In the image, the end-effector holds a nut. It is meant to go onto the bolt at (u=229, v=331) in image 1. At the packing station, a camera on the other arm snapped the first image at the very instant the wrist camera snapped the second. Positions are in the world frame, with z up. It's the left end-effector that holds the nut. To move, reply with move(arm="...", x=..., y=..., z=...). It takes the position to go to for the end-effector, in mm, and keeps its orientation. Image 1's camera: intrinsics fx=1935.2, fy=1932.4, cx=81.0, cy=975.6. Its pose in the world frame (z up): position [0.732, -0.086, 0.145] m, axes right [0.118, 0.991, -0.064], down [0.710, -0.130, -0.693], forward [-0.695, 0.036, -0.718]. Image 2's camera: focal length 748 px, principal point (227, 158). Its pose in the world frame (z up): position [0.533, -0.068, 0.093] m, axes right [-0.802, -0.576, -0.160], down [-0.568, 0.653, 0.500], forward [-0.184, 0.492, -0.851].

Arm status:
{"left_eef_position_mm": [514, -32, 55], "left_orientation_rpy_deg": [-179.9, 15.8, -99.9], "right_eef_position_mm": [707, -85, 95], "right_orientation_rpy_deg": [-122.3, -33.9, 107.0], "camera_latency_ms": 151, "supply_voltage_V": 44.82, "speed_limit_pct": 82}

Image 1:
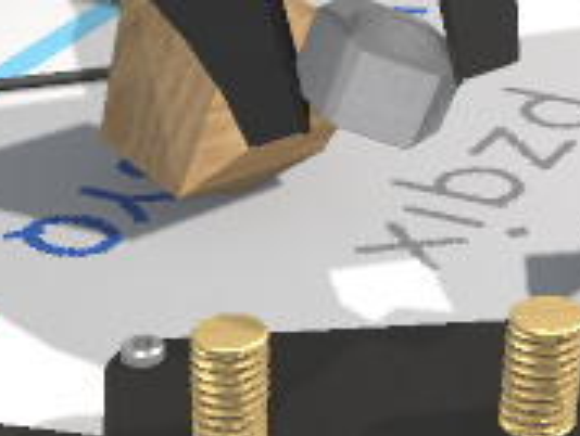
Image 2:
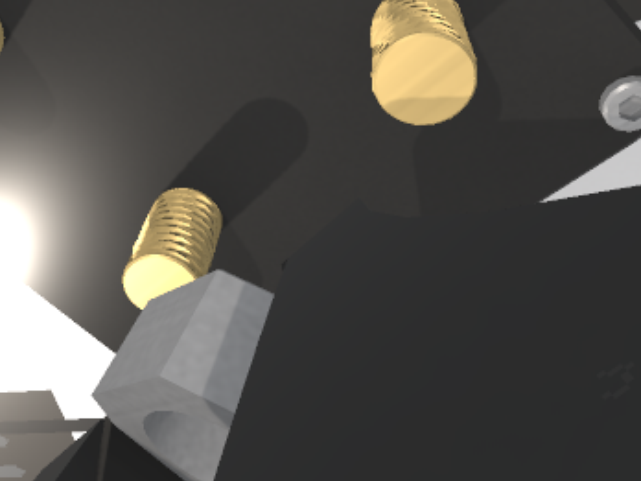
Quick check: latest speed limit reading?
82%

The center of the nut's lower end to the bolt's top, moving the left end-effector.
move(arm="left", x=510, y=-47, z=28)
